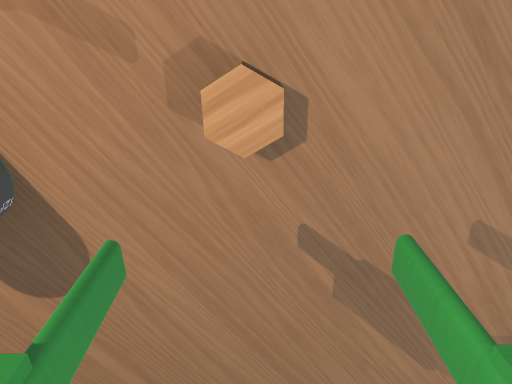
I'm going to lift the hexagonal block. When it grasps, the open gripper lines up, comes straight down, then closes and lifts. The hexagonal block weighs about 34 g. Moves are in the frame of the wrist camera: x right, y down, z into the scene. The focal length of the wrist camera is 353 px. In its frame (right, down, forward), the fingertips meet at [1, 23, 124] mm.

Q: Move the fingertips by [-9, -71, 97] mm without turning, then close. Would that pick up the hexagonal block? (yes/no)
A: yes
